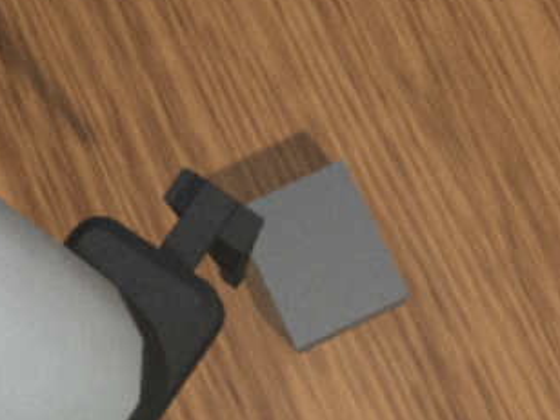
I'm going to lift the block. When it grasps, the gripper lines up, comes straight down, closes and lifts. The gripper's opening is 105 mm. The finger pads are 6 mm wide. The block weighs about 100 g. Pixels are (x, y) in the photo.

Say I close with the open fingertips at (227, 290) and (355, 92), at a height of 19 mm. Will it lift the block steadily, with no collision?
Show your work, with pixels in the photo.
Way in: clear.
The fingers overlap it by 13 mm from their tips.
They meet a corner or a slope.
That's too steep for friction to hold.
Answer: No.
